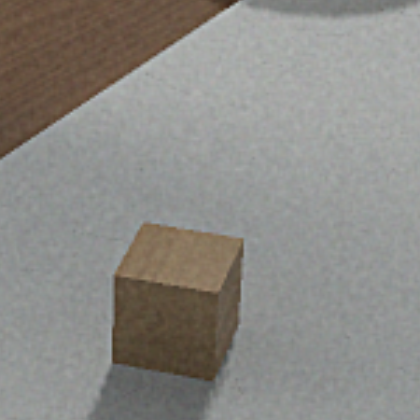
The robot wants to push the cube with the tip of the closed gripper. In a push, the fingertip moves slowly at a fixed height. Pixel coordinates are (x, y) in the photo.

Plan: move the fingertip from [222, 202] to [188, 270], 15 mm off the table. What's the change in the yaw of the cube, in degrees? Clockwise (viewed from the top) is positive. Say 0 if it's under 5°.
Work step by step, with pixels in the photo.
In the photo, it goes mostly down.
The center of mass is at [177, 300]. Projected to the push's height, it's at [178, 290].
The push's line passes through the center of mass.
Pushing down, through the center of mass, slides it with almost no turn.
Answer: 0
